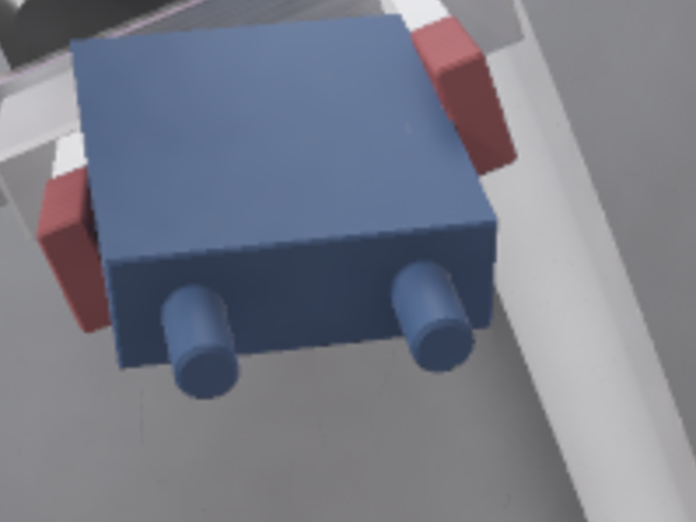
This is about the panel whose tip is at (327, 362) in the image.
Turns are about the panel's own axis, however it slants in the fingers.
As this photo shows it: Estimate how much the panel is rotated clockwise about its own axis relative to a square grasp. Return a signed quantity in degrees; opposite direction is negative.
+18

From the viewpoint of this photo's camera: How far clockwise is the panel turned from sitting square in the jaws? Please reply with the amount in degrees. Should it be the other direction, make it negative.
+18
